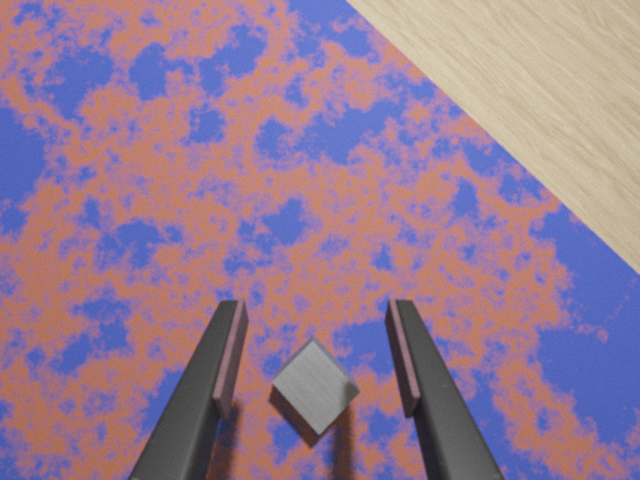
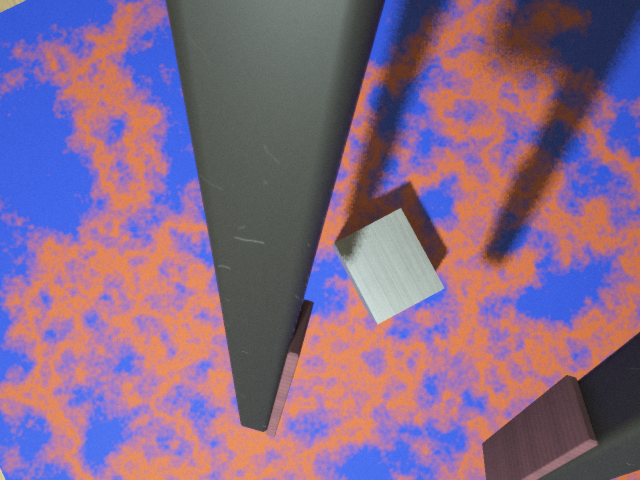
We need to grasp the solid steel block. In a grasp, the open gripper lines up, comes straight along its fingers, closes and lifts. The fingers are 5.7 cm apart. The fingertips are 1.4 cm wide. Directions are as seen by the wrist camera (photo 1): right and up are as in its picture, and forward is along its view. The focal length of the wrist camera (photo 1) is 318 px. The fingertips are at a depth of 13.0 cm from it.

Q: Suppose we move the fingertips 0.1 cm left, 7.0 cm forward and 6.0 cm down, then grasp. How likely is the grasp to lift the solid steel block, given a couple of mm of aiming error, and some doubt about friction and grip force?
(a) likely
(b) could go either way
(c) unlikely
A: a

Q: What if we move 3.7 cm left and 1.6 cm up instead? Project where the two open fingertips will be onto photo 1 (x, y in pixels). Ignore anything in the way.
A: (156, 270) and (295, 270)

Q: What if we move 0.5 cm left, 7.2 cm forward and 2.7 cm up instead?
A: (265, 241) and (355, 241)

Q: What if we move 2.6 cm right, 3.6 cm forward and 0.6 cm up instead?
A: (311, 283) and (420, 283)
